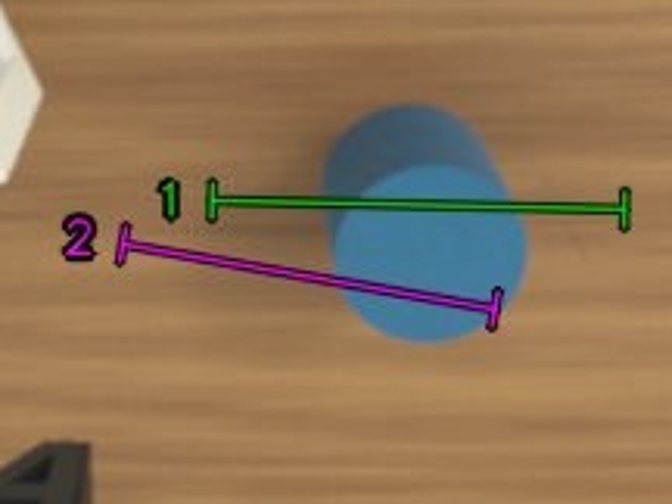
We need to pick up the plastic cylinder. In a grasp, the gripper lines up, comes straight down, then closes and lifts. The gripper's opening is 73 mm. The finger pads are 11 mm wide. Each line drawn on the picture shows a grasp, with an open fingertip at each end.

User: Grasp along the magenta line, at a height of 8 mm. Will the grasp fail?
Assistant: Yes
